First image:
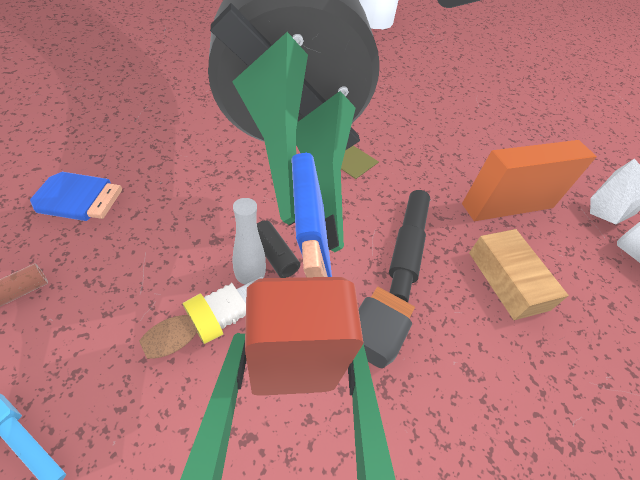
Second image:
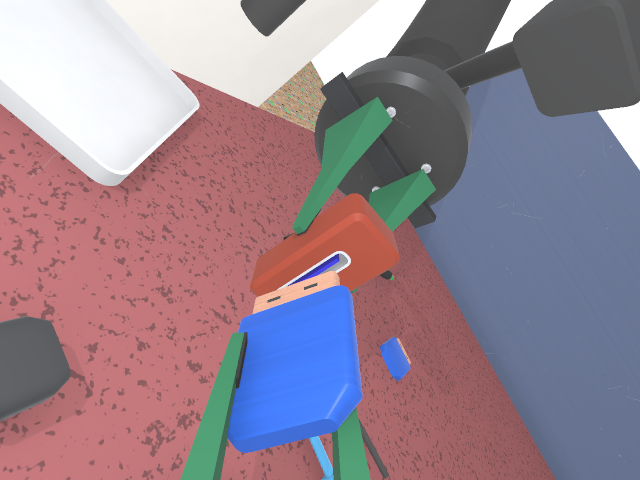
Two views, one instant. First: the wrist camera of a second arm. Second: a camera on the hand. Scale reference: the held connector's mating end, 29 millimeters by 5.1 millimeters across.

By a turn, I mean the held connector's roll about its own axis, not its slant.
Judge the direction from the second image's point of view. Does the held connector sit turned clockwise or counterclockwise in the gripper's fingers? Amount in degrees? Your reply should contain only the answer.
counterclockwise, 30.2°

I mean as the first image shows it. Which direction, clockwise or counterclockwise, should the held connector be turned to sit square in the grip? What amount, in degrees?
counterclockwise, 30.2°

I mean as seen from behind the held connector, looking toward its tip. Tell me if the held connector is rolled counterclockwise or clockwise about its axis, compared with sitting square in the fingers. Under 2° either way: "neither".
counterclockwise

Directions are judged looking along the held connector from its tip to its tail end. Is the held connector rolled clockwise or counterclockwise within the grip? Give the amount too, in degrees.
clockwise, 30.2°
